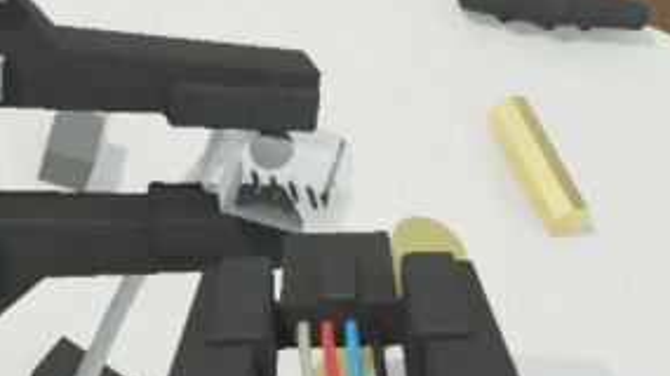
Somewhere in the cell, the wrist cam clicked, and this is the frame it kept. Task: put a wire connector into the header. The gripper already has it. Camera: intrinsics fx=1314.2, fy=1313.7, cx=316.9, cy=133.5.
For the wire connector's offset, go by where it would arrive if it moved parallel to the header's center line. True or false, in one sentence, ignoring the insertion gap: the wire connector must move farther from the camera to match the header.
False, it must not move farther from the camera.
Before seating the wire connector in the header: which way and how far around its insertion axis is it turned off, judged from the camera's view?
counterclockwise 22°
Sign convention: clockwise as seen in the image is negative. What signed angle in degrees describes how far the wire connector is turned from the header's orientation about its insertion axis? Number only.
22
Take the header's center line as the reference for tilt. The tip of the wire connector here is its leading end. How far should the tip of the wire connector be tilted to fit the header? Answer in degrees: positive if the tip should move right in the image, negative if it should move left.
-7°
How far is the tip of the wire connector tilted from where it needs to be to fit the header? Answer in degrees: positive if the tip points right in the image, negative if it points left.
+7°
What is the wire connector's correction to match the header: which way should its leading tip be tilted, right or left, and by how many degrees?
Left, 7 degrees
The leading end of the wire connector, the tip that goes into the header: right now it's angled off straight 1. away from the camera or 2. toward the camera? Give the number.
1
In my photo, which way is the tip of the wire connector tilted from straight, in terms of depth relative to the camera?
Away from the camera
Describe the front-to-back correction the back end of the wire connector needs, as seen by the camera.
Leaning away from the camera
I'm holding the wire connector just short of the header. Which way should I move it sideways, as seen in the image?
Left.
